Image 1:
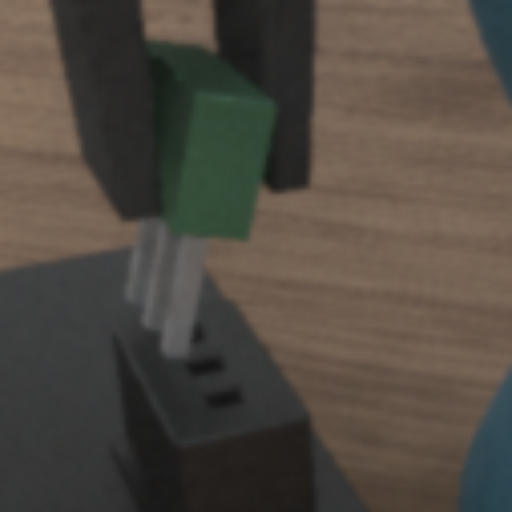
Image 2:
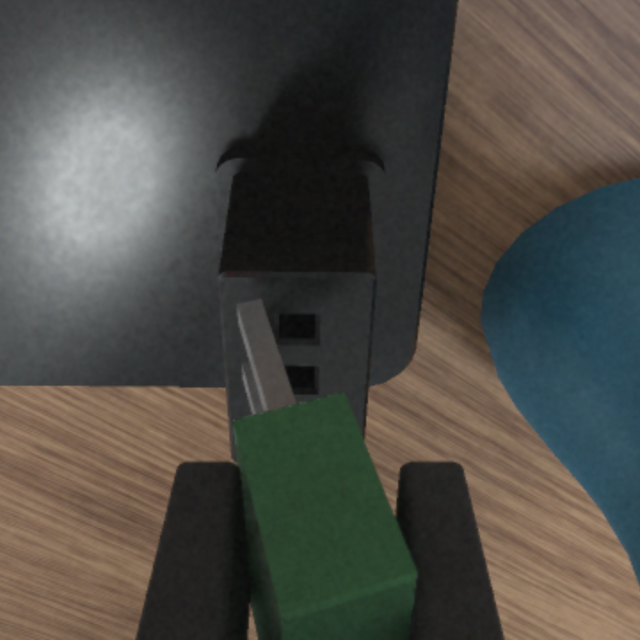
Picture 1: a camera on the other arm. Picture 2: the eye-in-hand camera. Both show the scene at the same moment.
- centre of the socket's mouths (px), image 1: (205, 364)
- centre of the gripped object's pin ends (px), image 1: (155, 326)
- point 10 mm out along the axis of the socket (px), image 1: (198, 286)
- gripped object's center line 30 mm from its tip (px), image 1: (201, 73)
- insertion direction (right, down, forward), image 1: [0.06, 0.84, 0.55]
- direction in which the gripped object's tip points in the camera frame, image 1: [-0.20, 0.89, 0.41]
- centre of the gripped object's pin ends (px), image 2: (253, 368)
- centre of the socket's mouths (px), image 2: (297, 380)
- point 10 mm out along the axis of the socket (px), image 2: (294, 464)
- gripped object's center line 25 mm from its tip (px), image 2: (326, 615)
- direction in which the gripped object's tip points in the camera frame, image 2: [-0.29, -0.48, 0.83]
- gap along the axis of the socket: 3.1 mm
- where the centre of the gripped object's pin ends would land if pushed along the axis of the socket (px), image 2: (255, 344)
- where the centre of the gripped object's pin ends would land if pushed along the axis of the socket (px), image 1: (157, 349)

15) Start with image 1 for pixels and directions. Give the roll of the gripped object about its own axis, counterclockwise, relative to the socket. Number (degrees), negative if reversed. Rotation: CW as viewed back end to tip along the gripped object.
0.9

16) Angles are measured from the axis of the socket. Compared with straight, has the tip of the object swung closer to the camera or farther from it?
closer

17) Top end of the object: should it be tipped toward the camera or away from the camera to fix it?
toward

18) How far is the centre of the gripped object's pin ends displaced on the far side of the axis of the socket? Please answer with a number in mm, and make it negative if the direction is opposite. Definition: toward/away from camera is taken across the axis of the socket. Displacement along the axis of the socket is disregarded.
4.7

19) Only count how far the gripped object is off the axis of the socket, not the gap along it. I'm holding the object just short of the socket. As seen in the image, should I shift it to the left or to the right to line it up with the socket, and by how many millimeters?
To the right, 5.5 mm

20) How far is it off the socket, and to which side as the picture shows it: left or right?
5.5 mm to the left
